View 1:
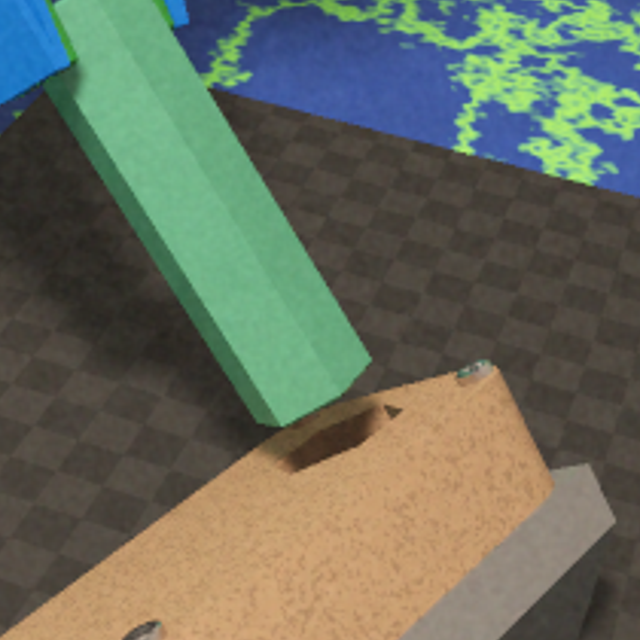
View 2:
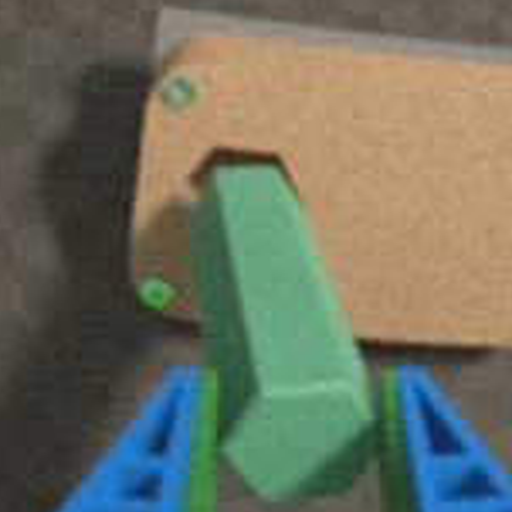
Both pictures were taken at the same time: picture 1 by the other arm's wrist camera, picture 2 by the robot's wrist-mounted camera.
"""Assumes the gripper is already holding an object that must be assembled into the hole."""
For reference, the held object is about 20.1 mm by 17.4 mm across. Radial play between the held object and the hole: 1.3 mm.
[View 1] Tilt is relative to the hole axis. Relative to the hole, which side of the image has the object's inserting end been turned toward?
Right
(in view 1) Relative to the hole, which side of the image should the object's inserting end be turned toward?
Left
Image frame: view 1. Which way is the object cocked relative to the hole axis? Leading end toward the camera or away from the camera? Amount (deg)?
Away, 4°
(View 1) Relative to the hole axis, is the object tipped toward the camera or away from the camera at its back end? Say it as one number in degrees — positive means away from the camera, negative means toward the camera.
-4
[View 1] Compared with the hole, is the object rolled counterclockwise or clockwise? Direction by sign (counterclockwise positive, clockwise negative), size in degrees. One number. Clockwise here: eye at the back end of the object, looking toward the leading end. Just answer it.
8
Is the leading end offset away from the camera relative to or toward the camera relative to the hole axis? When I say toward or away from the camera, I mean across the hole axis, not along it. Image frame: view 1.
Toward
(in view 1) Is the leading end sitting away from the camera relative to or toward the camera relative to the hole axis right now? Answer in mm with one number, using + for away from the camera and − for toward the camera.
-1.5
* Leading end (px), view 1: [316, 395]
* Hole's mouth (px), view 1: [337, 438]
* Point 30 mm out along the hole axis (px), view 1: [247, 264]
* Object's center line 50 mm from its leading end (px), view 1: [137, 109]
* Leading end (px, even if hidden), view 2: [245, 212]
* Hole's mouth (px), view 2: [239, 200]
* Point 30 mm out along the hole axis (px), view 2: [238, 277]
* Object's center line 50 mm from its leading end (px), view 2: [284, 368]
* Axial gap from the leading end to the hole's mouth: 7.7 mm
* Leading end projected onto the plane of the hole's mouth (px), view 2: [245, 195]
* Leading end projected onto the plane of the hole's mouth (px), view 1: [339, 439]
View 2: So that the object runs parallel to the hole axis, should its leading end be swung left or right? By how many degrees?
Right, 6°
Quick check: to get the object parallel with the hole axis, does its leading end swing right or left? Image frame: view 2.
Right
